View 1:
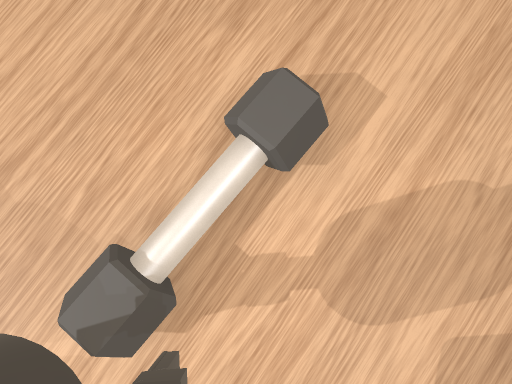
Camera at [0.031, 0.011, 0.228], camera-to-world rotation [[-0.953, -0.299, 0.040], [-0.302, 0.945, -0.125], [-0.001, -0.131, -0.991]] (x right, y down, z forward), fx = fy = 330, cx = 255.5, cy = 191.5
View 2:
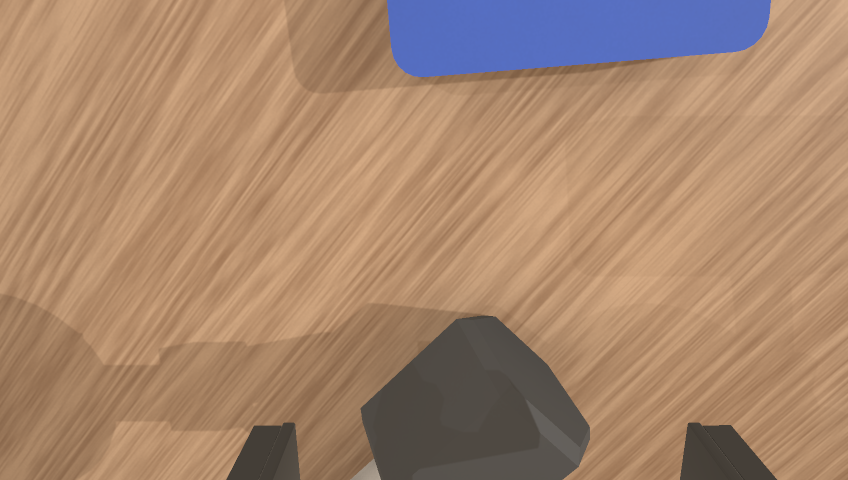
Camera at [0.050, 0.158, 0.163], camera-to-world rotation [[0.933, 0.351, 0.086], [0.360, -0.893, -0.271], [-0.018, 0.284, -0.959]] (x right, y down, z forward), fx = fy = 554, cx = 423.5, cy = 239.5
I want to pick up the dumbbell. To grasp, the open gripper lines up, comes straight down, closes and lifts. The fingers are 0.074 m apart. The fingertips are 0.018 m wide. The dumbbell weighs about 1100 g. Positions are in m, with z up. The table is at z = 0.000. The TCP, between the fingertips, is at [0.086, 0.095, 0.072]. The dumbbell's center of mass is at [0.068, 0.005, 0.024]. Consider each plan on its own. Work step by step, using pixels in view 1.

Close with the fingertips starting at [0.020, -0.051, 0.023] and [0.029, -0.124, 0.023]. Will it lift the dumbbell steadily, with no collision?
Open fingertips: [301, 147] and [319, 41]
Their height above the table: 0.023 m
Way in: a finger hits the dumbbell at [290, 135].
Answer: No

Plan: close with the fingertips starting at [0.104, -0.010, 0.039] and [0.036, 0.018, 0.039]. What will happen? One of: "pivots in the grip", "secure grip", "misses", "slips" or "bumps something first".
Open fingertips: [147, 163] and [243, 245]
Their height above the table: 0.039 m
Way in: clear.
Between the pads: nothing. They close 0.003 m short of it.
Answer: misses
